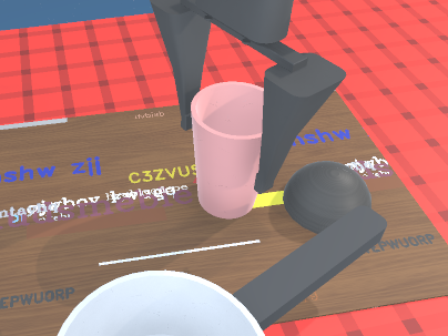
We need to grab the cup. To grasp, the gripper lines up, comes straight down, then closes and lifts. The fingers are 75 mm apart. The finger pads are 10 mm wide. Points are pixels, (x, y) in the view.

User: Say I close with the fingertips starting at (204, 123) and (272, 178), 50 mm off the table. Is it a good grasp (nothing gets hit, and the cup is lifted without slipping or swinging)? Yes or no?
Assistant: Yes
